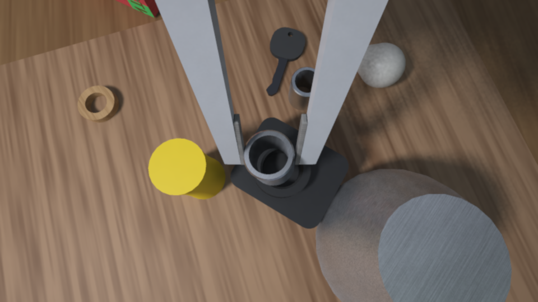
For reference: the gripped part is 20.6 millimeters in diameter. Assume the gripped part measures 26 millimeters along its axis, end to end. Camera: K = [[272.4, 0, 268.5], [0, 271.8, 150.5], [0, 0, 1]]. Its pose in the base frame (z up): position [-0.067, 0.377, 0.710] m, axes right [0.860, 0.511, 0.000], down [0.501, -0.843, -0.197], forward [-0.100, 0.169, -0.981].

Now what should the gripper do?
Tilt the gripped part's upper end 5 degrees right, pivoting on its lower end. Move the gripped part 5 mm right. Then guide it straight in.
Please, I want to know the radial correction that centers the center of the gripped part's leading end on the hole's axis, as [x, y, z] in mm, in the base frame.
[4.0, 2.8, 0.0]
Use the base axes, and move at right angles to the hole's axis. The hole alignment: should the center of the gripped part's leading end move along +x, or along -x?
+x
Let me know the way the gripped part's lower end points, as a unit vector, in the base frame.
[0.08, 0.05, -1.00]
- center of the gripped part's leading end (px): (273, 164)
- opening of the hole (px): (281, 167)
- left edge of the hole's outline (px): (262, 167)
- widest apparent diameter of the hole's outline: 39 px
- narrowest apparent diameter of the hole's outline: 38 px
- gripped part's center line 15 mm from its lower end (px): (270, 159)
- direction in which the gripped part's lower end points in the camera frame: [0.09, 0.20, 0.98]
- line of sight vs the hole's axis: 8 degrees
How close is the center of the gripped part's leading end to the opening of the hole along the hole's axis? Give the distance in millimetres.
Unclear from nearly end-on: roughly 1 to 16 mm. A look from the side would help.
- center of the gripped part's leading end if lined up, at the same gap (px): (283, 163)
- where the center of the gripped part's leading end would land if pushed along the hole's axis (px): (272, 168)
